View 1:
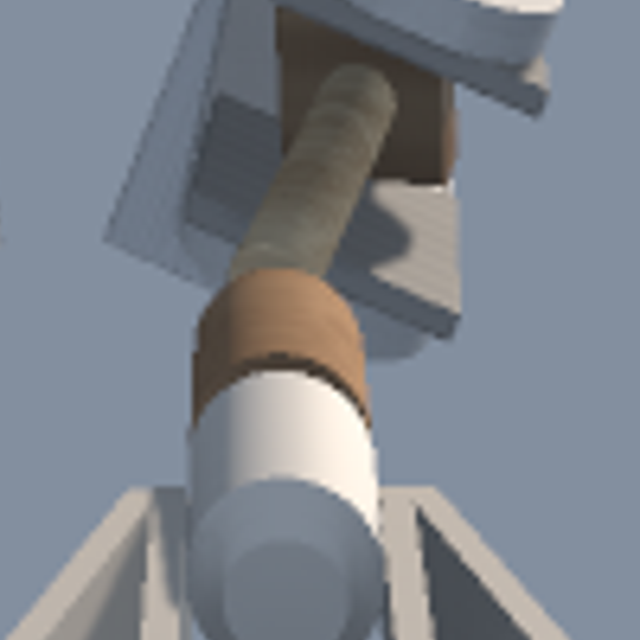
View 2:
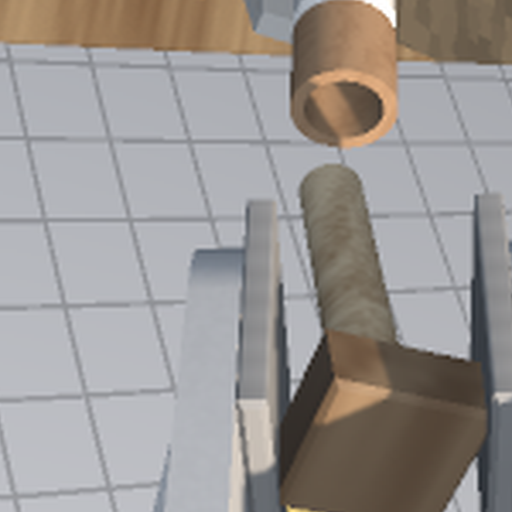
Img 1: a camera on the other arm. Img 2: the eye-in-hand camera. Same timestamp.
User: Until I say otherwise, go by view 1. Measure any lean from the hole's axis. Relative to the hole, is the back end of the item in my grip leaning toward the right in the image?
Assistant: Yes
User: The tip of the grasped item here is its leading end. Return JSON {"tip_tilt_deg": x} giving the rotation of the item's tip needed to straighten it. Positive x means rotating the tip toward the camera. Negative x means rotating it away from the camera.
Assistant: {"tip_tilt_deg": 2}
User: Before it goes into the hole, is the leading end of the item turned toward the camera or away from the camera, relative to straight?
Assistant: away
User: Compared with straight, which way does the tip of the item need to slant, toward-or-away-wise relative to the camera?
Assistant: Toward the camera
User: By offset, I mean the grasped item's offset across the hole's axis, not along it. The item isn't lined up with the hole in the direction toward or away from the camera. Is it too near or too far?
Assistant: Too far
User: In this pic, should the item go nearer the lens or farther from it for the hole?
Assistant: Nearer
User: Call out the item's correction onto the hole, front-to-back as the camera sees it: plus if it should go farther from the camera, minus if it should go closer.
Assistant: -1.1 mm
